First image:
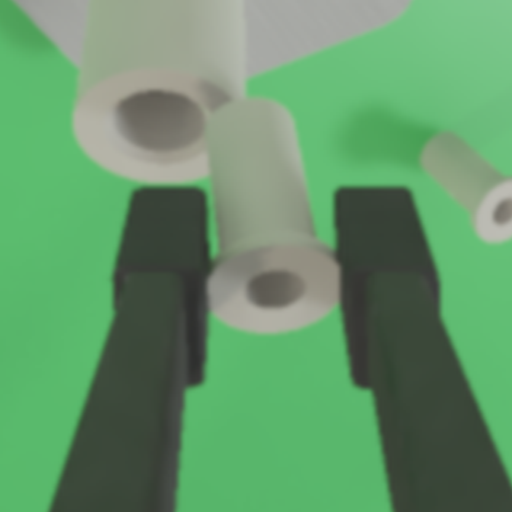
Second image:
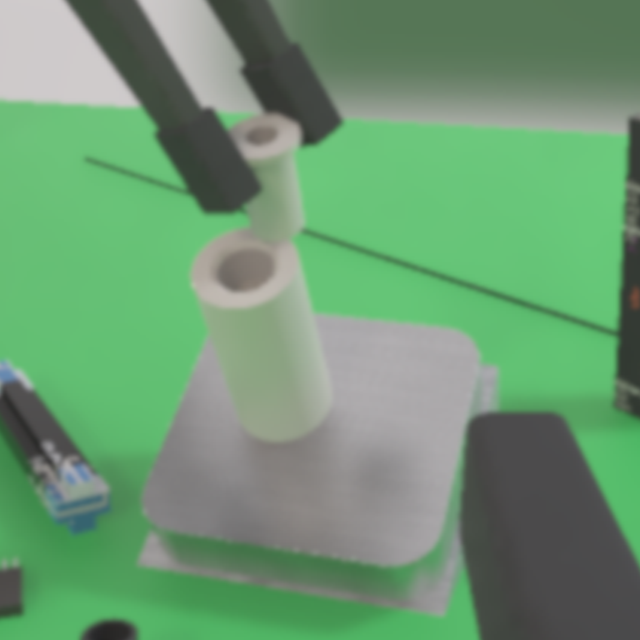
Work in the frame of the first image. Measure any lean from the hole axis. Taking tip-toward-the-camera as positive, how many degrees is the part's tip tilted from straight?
-3 degrees
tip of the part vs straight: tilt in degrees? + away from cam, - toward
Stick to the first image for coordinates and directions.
+3°
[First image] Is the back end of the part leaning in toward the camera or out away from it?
toward
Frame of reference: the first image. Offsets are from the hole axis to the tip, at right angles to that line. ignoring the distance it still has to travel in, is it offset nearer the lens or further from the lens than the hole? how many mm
nearer the lens, 2.6 mm
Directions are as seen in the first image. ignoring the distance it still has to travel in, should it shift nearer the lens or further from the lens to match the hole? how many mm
further from the lens, 2.6 mm
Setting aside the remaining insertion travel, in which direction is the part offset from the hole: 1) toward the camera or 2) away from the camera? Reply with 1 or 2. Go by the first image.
1
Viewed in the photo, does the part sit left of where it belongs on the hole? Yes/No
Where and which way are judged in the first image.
No
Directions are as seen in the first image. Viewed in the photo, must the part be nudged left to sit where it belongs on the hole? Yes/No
Yes
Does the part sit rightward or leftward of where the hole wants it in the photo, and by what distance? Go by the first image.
Rightward, 12.9 mm
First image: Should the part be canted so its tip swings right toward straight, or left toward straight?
Right
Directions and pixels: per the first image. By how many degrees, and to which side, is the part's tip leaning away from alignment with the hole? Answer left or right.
6 degrees, left
